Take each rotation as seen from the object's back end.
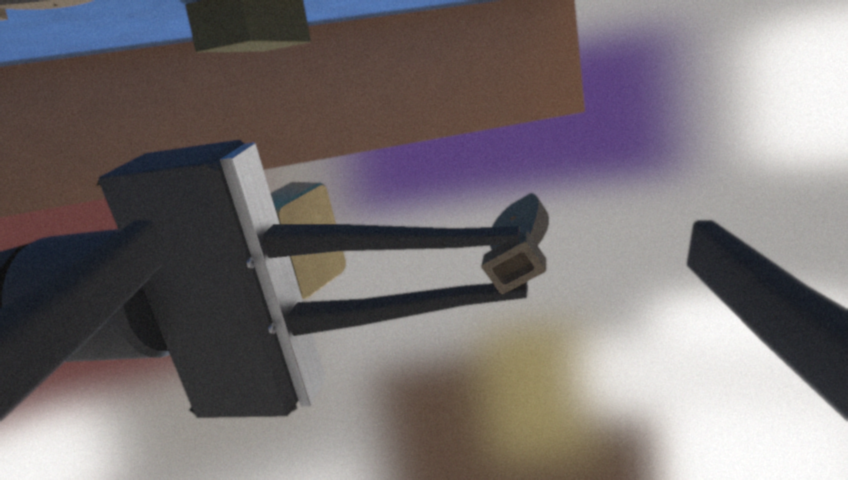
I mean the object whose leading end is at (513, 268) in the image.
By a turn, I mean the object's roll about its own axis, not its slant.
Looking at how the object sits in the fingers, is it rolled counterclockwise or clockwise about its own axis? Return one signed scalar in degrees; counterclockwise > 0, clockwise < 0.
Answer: -25
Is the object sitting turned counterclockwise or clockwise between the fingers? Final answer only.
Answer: clockwise
